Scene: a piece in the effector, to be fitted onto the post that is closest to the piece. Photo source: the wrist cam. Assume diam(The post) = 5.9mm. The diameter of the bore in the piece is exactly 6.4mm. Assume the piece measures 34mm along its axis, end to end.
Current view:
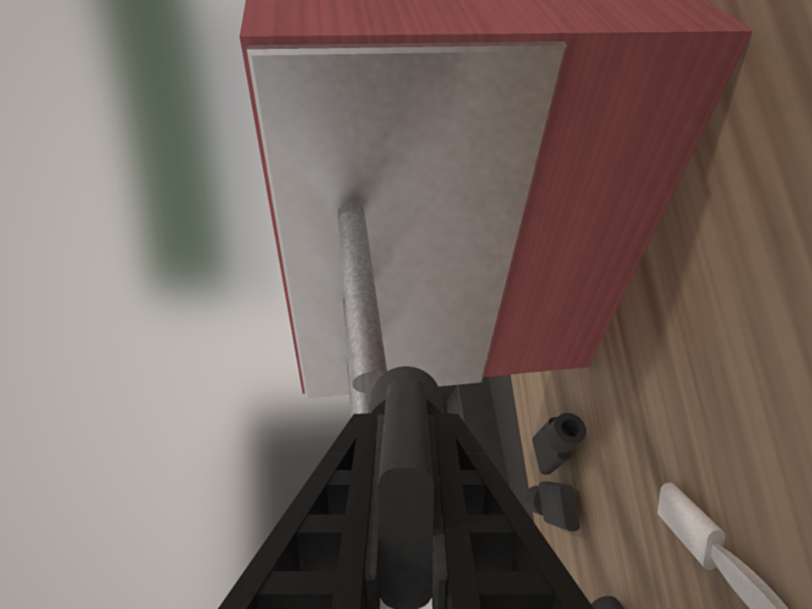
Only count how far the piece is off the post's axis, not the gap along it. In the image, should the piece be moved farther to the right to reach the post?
No

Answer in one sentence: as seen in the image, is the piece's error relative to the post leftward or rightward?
Its error is rightward.

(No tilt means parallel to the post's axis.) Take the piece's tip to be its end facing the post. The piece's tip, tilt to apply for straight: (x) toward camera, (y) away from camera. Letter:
x

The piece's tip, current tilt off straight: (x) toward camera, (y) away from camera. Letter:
y

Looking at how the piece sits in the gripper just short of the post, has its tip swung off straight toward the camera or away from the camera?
Its tip has swung 35° away from the camera.

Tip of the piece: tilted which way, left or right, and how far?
5° to the right

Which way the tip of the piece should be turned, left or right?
It should be turned to the left.
